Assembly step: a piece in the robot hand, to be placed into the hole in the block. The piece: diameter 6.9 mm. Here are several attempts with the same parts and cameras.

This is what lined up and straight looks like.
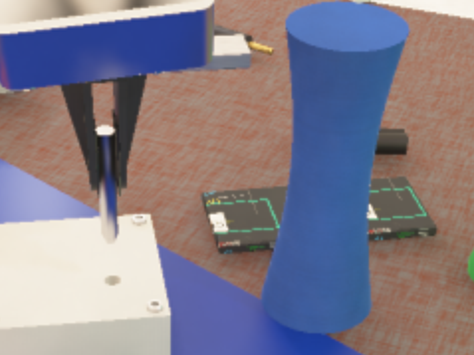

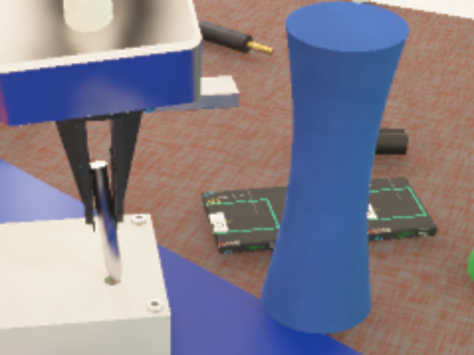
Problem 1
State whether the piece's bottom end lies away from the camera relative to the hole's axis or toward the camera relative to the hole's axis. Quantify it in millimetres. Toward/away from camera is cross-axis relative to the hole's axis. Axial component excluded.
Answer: 0 mm

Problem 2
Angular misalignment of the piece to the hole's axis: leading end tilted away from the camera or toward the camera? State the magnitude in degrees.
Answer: 12° toward

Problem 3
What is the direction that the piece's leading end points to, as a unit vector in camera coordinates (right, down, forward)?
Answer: [0.11, 0.85, 0.52]

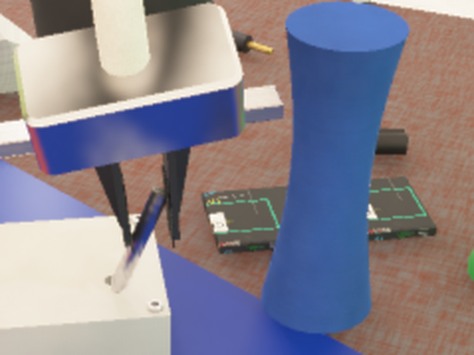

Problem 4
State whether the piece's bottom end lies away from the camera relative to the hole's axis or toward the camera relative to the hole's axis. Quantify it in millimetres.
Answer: 9 mm toward

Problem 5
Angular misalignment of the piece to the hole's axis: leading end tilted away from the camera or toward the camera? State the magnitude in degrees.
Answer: 1° toward

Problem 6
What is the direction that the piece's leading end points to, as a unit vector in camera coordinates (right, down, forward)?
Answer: [-0.40, 0.71, 0.58]

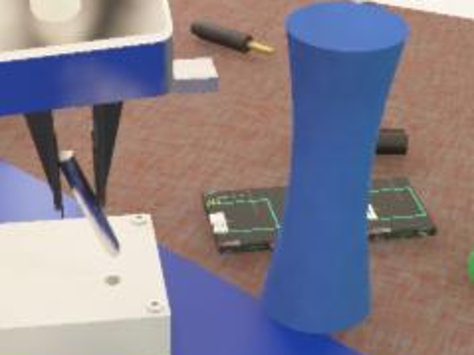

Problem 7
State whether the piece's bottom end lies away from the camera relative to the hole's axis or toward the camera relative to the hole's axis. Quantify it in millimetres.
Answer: 1 mm away

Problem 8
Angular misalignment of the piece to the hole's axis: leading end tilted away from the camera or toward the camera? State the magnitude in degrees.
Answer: 1° away

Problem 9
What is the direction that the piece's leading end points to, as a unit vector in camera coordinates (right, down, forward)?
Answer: [0.35, 0.66, 0.66]

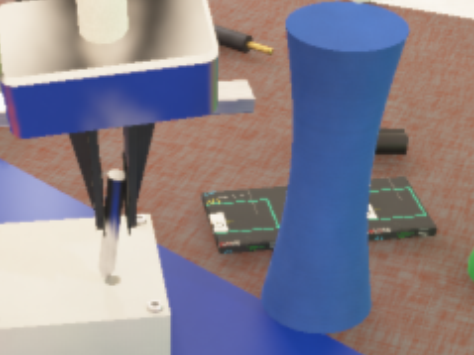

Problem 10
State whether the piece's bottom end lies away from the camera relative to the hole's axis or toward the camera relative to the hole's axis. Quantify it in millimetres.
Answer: 0 mm

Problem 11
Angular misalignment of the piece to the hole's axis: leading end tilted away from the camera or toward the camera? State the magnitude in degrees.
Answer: 4° away

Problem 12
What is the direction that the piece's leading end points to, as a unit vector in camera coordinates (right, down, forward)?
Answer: [-0.15, 0.69, 0.71]

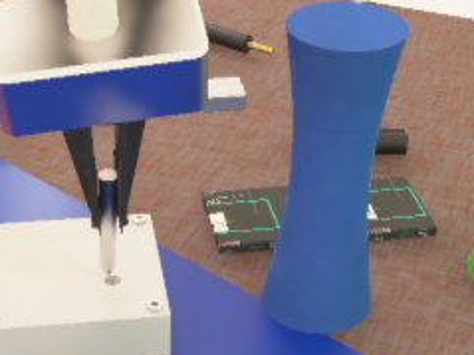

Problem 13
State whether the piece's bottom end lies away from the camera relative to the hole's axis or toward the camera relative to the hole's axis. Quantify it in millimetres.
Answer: 2 mm away

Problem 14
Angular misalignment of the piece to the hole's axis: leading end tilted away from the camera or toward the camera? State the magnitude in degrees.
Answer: 7° away

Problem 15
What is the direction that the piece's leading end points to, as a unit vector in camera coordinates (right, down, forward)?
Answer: [-0.06, 0.65, 0.76]

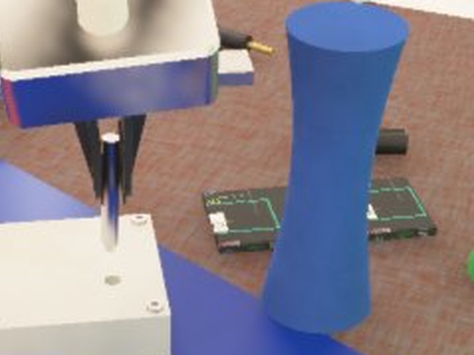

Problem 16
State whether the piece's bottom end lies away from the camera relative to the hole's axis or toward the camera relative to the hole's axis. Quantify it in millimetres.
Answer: 3 mm away

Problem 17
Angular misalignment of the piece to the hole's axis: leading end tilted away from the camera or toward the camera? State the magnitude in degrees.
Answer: 4° toward

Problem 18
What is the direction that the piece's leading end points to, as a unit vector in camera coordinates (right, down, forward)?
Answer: [-0.05, 0.78, 0.62]

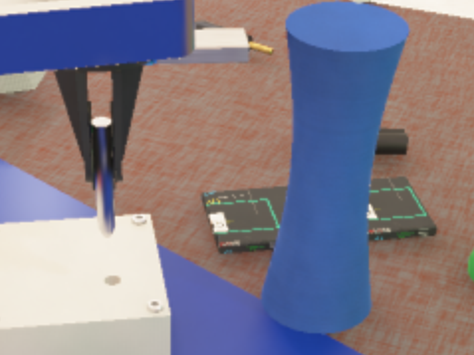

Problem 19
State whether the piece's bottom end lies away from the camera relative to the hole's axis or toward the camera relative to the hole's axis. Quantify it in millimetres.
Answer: 3 mm toward

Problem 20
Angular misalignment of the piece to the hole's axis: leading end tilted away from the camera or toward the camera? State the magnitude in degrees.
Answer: 0°

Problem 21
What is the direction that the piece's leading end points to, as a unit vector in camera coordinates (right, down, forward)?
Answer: [-0.01, 0.73, 0.68]
